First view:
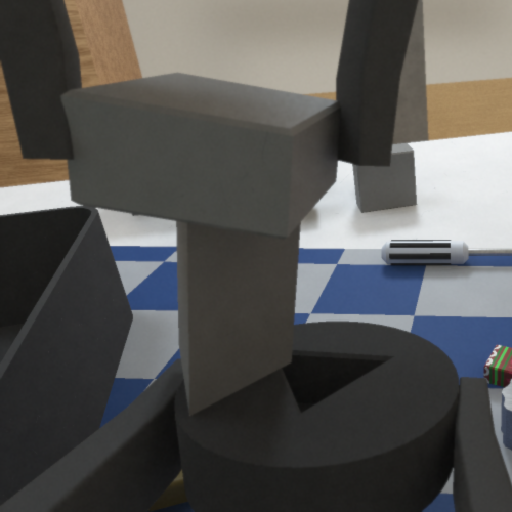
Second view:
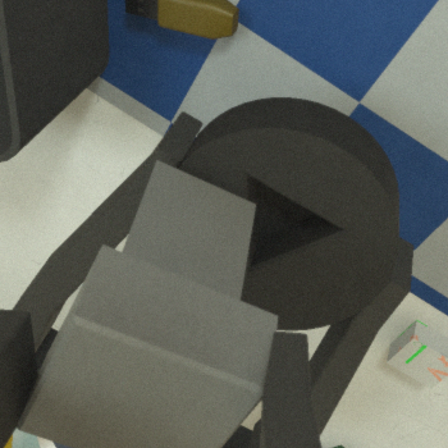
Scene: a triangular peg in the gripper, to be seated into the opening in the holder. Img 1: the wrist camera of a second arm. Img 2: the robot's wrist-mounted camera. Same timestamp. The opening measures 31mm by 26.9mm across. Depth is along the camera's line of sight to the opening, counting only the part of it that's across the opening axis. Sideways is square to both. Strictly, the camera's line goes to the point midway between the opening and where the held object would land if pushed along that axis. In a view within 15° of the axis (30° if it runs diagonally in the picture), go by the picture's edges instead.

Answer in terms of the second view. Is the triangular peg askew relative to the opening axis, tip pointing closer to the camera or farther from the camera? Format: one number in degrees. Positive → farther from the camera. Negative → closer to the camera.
-5
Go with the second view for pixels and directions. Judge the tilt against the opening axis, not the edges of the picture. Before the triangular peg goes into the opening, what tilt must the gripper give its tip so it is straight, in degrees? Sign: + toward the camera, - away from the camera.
-5°
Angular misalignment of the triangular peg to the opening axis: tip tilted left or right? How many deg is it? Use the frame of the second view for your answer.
6° left
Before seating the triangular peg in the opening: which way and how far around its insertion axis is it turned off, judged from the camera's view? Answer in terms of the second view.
counterclockwise 2°
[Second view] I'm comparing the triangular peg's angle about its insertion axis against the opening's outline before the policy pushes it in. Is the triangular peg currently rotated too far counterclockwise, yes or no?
Yes.
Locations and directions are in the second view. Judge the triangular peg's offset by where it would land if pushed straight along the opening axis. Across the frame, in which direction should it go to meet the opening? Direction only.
right
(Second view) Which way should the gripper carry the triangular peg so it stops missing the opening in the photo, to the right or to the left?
It should carry it to the right.
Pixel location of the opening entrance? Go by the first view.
[322, 370]
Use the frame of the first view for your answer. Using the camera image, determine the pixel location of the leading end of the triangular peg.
[221, 371]
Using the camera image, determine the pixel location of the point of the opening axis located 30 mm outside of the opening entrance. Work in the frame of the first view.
[319, 260]
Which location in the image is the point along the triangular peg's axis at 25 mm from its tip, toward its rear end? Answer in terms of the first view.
[223, 282]
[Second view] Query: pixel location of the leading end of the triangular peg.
[194, 203]
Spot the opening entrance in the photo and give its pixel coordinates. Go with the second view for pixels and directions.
[279, 226]
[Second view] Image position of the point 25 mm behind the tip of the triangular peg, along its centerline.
[177, 266]
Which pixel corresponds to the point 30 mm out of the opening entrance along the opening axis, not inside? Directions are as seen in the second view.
[260, 293]
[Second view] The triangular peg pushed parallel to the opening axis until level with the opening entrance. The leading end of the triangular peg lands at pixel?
[196, 201]
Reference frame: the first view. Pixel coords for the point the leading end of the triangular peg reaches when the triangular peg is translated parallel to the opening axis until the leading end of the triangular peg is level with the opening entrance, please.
[222, 377]
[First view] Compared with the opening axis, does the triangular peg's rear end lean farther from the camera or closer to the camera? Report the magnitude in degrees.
7° closer
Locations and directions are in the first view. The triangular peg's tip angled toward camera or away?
away
